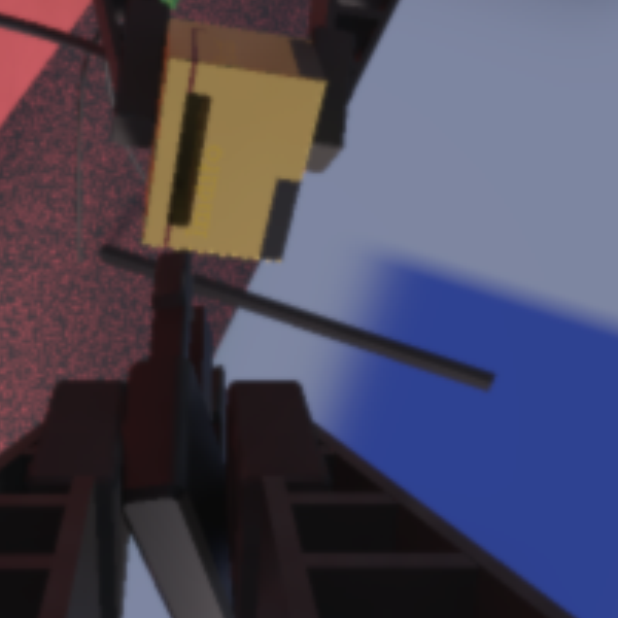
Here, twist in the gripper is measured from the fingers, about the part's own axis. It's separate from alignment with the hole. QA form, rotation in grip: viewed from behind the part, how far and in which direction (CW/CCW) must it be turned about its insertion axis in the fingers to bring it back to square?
13.9° CW
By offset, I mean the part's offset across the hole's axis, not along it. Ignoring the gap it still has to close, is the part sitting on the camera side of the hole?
Yes
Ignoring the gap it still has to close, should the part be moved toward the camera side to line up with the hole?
No
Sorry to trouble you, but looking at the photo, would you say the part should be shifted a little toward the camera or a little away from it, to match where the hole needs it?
away
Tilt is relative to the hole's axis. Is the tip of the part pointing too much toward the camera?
Yes
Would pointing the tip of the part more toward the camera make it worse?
Yes
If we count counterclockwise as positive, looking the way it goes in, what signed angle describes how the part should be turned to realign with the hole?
-22.3°
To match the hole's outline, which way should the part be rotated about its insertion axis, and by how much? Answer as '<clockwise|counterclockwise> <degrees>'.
clockwise 22.3
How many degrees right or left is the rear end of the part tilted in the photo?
2.3° left.
